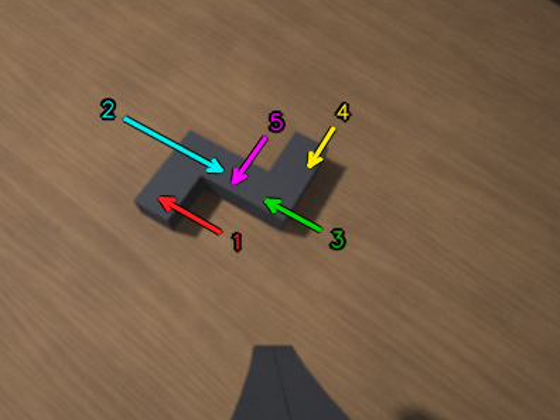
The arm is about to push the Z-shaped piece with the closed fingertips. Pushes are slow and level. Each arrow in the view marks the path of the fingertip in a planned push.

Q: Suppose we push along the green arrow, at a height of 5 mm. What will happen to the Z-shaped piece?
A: It slides along with almost no turn.
